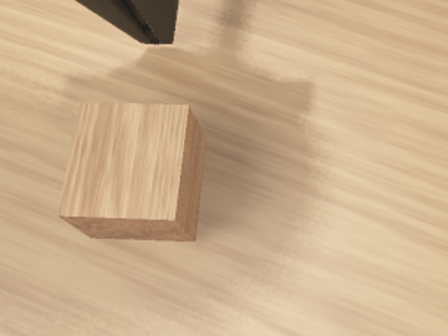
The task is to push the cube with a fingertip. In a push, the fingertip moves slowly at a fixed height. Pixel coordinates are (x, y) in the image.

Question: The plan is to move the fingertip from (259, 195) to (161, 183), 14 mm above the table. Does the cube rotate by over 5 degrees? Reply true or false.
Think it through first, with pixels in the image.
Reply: In the image, it goes mostly left.
The center of mass is at (138, 173). Projected to the push's height, it's at (143, 179).
The push's line passes through the center of mass.
Pushing left, through the center of mass, slides it with almost no turn.
Answer: false
